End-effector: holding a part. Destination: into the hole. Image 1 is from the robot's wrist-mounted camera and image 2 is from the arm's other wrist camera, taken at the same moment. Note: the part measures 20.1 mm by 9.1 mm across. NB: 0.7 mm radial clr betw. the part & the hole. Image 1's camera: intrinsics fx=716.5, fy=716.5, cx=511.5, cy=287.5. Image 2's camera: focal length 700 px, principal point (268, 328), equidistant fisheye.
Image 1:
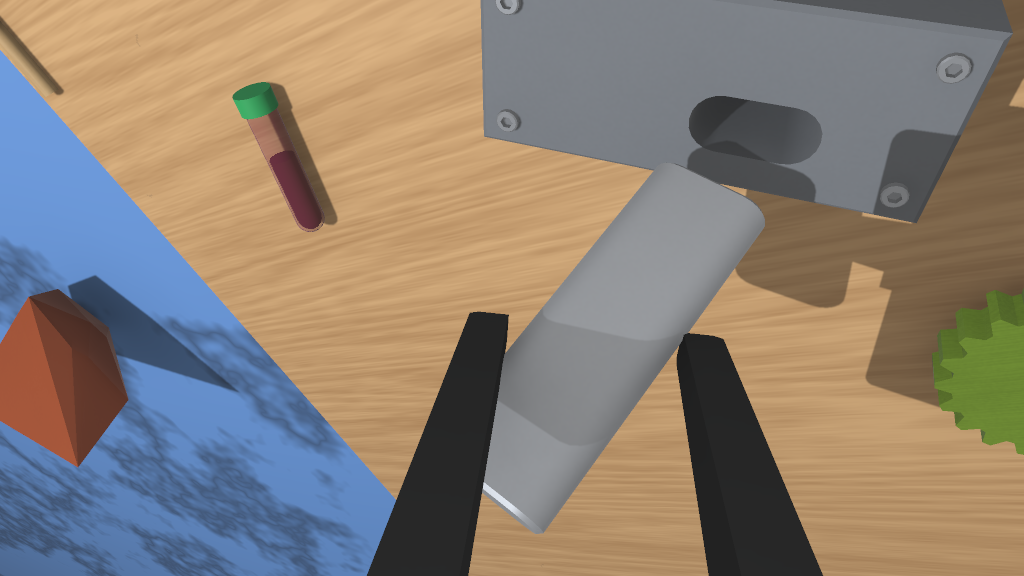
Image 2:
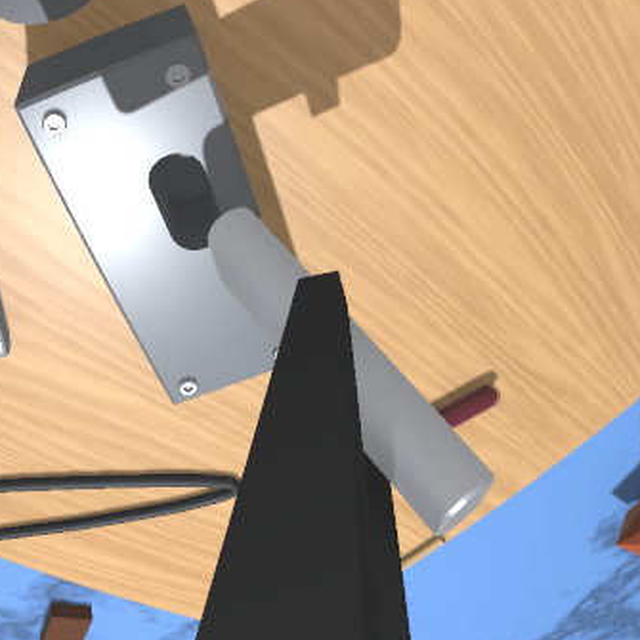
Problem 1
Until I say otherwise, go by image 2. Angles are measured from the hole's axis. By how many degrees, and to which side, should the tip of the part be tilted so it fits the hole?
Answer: 21° to the right
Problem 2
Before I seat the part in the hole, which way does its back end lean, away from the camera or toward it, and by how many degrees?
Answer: Away from the camera, by 19 degrees.
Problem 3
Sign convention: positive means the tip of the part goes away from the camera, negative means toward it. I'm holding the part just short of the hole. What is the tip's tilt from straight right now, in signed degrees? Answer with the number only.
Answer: -19
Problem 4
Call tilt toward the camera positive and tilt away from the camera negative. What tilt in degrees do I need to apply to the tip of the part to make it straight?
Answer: -19°
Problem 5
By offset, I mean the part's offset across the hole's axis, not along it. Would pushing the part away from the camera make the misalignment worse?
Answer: Yes
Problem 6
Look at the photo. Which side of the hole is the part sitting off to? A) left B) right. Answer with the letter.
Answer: B
